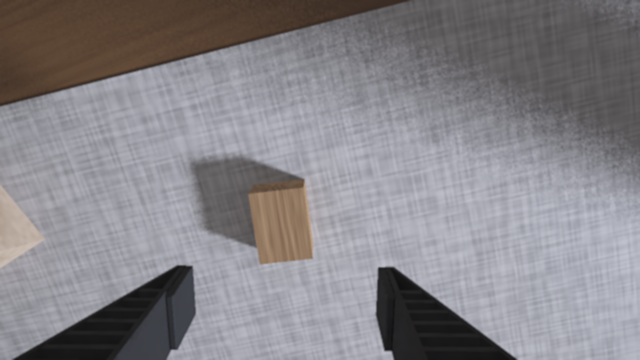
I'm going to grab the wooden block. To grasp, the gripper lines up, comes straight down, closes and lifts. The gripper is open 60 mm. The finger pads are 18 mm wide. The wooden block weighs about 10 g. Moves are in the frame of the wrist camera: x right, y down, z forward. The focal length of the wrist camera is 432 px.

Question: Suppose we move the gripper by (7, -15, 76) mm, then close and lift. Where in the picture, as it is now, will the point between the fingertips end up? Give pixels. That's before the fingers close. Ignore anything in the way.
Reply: (312, 222)

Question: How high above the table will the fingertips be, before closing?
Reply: 7 mm

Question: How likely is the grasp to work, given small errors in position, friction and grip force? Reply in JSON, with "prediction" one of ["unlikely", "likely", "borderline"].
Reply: {"prediction": "borderline"}

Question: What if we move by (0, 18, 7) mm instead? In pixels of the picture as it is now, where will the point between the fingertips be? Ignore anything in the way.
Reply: (287, 338)

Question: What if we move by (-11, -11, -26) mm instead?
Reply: (239, 274)

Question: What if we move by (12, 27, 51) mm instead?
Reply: (321, 321)

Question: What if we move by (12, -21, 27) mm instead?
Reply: (321, 218)

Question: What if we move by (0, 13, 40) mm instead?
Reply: (293, 296)

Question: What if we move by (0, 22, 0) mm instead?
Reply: (285, 356)
